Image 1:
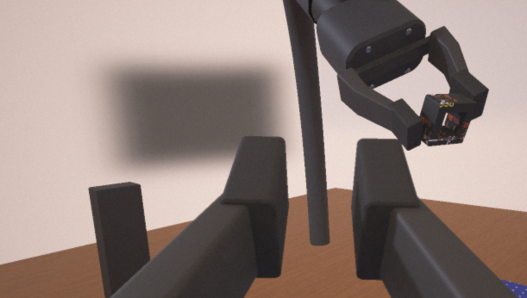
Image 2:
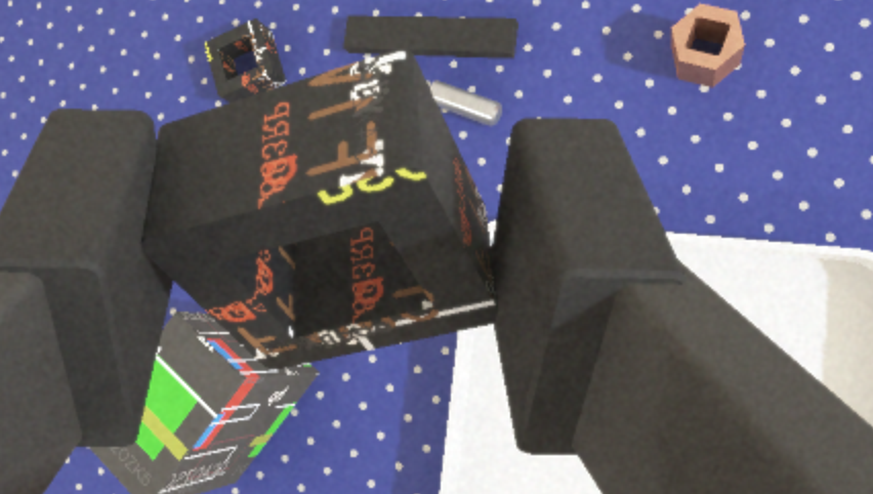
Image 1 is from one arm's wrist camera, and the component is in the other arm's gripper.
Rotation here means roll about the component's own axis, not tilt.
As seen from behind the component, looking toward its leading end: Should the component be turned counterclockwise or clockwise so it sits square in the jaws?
clockwise
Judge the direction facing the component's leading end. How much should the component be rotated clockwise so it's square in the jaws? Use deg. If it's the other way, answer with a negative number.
-24
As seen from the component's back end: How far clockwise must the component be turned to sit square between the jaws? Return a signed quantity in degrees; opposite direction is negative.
24
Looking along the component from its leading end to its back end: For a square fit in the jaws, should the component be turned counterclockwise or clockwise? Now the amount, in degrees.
counterclockwise, 24°
